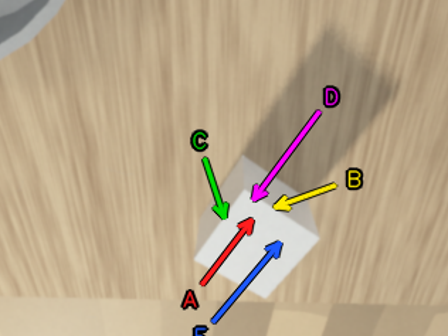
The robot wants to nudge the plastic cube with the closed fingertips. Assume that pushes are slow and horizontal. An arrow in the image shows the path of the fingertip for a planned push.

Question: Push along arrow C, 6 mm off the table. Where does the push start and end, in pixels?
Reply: From [205, 159] to [224, 216]

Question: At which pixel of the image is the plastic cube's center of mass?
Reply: [254, 227]

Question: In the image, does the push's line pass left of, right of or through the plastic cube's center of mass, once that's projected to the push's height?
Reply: Left of it

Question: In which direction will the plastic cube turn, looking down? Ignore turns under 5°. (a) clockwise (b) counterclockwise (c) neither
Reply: b
